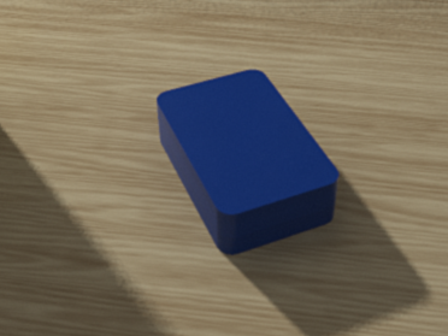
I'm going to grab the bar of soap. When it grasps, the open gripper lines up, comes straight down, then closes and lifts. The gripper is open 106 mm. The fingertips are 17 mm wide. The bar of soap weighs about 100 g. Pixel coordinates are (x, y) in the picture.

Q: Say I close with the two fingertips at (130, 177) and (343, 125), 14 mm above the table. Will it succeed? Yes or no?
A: Yes
